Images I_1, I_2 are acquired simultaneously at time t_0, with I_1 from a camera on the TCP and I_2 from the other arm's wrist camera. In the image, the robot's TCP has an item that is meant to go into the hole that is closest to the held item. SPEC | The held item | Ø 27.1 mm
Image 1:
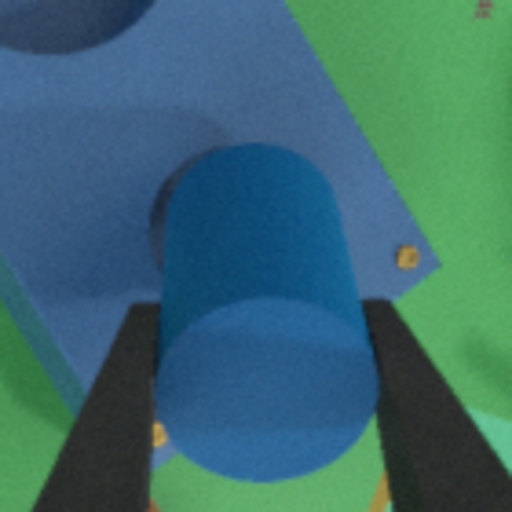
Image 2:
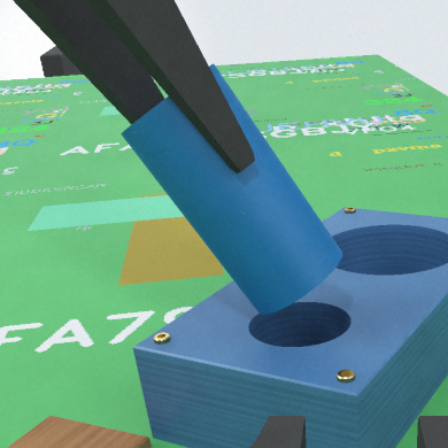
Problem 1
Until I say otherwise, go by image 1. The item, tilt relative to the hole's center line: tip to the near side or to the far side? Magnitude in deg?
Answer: 20° to the far side
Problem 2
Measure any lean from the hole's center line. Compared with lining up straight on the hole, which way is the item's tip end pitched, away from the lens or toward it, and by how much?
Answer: Away from the lens, 20°
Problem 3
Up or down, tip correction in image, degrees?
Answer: Down 24°
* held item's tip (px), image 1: (253, 221)
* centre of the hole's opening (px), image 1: (229, 229)
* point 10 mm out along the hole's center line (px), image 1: (251, 228)
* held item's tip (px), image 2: (299, 281)
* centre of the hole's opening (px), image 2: (299, 323)
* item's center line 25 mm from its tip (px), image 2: (241, 201)
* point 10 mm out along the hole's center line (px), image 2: (296, 288)
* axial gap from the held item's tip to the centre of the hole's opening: 11.7 mm
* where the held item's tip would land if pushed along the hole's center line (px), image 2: (303, 321)
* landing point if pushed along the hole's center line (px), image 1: (227, 222)
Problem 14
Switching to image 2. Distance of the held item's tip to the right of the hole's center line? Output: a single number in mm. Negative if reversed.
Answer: 0.9
